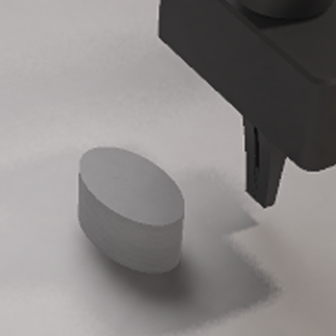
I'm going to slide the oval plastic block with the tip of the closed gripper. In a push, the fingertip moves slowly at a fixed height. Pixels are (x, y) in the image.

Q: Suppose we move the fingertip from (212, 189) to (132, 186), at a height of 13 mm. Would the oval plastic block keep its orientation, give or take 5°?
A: No.

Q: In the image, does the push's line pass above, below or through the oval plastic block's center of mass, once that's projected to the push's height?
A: Above it

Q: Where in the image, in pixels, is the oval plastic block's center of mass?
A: (130, 209)
